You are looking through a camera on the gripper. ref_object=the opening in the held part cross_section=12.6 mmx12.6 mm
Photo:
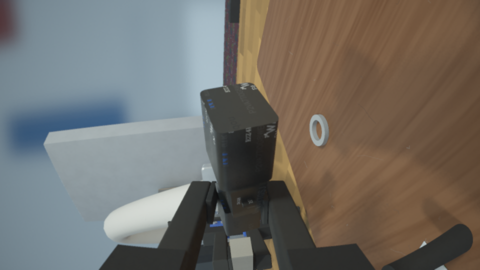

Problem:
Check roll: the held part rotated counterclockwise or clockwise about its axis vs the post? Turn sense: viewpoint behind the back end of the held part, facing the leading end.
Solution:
counterclockwise

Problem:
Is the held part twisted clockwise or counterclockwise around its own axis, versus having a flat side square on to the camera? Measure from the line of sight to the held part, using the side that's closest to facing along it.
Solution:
counterclockwise

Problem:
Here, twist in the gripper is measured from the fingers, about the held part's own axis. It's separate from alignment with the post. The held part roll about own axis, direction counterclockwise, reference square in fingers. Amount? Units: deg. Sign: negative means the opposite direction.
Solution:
+18

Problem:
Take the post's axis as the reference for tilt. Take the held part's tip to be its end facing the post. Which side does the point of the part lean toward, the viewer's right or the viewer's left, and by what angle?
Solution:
The viewer's left, 2°

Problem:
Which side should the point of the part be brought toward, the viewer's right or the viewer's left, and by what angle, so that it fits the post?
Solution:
The viewer's right, 2°

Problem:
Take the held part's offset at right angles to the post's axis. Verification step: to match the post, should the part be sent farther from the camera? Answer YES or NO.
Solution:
NO

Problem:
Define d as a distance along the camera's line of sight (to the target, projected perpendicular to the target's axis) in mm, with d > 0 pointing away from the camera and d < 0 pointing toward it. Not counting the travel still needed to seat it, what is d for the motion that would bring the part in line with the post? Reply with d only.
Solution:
-5
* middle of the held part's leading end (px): (238,218)
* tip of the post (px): (240,247)
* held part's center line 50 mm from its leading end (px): (237,147)
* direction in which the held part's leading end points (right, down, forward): [0.01, 0.77, 0.64]
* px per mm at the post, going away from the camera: 1.5
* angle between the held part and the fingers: 59°
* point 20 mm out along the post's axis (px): (239,230)
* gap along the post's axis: 24 mm
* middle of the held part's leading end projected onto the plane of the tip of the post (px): (240,239)
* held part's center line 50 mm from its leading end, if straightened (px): (233,147)
